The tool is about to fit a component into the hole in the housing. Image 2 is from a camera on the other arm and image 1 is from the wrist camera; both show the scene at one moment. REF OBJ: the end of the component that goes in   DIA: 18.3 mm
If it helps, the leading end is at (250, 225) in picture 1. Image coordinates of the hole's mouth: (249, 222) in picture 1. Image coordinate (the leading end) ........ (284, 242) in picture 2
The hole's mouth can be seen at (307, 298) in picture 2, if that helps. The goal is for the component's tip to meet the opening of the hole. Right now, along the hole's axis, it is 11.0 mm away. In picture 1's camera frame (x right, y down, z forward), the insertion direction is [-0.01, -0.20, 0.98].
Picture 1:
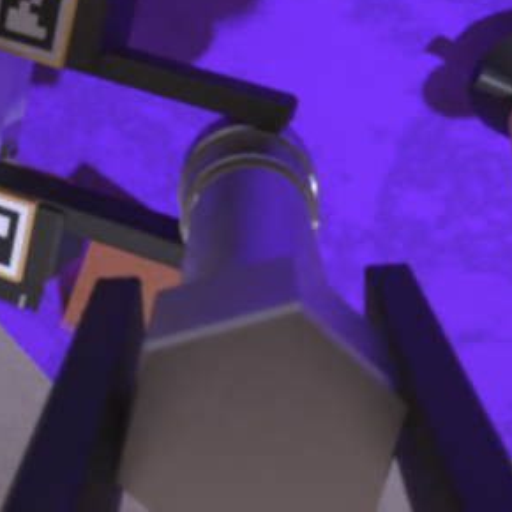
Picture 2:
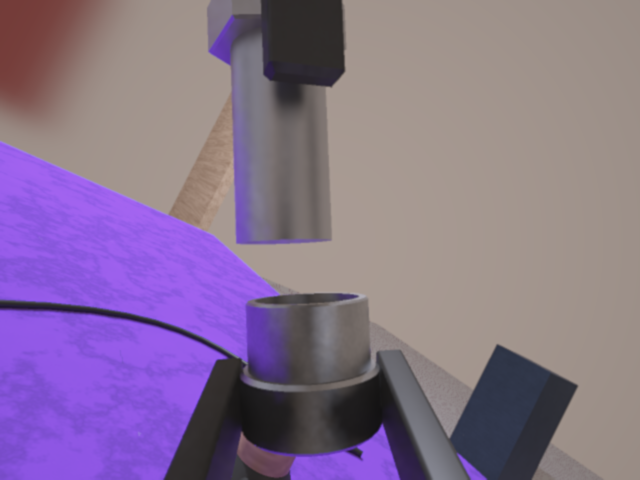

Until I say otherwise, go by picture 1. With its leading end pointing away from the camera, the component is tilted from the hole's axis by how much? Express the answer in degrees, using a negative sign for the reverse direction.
0

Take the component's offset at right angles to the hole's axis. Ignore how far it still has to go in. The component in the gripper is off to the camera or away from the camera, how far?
To the camera, 4.0 mm.

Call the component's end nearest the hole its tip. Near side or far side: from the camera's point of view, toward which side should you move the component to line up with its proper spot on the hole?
Far side
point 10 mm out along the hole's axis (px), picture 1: (251, 247)
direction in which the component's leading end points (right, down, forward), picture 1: [-0.01, -0.21, 0.98]
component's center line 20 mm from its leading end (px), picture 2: (281, 139)
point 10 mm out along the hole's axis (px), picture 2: (304, 246)
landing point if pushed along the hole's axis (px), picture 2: (286, 299)
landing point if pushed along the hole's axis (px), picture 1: (249, 199)

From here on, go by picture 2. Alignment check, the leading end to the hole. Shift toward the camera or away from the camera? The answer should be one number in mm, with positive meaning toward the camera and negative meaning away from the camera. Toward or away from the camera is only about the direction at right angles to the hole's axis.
-1.0

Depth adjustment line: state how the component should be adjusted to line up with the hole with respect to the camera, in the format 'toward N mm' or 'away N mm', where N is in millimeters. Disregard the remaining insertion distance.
away 1.0 mm

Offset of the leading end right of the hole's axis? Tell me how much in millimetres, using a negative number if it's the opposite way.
-3.9

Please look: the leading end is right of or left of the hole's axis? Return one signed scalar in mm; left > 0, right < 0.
3.9
